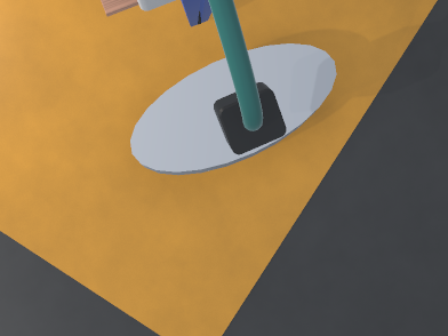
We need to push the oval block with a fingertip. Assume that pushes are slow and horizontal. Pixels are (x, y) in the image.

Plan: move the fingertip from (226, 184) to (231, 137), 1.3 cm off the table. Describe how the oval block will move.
It slides along with almost no turn.
